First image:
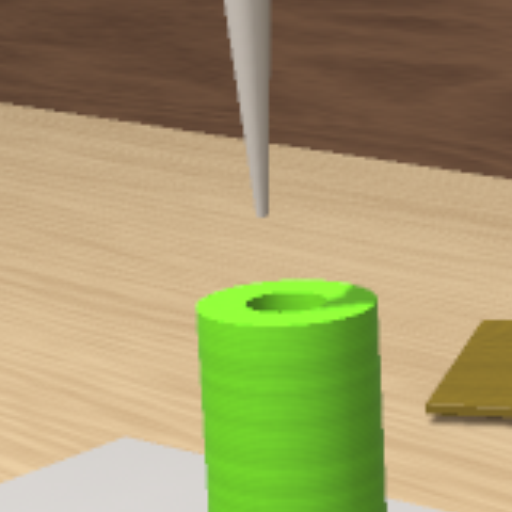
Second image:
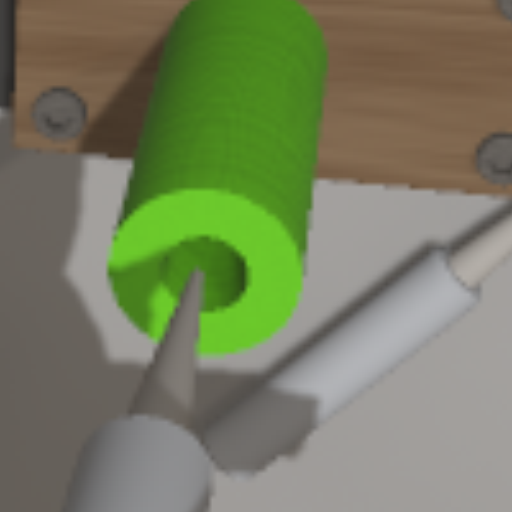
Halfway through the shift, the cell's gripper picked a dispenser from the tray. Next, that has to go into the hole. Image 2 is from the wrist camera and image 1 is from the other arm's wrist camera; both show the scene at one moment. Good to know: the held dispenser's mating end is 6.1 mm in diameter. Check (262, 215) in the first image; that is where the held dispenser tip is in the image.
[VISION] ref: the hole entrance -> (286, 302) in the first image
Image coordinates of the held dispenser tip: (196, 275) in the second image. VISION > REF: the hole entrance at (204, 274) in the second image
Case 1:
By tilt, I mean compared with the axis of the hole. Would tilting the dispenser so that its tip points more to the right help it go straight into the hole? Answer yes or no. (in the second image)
no
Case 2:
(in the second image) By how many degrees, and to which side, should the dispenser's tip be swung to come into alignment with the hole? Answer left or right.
2 degrees, left
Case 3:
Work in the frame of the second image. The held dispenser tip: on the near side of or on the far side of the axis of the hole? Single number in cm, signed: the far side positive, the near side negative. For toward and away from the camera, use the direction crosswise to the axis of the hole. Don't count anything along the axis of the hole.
-0.62
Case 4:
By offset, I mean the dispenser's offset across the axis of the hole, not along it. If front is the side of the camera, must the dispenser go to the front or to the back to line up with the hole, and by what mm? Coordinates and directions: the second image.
To the back, 6.2 mm.
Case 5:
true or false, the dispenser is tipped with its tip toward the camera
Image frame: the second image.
false
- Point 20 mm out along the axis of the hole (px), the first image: (276, 107)
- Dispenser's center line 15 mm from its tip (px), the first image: (251, 66)
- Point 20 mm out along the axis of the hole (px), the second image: (182, 394)
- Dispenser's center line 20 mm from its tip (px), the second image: (169, 382)
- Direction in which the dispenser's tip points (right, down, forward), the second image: [0.08, -0.29, 0.95]
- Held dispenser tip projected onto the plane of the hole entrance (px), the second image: (208, 217)
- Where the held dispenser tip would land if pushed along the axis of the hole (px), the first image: (268, 318)
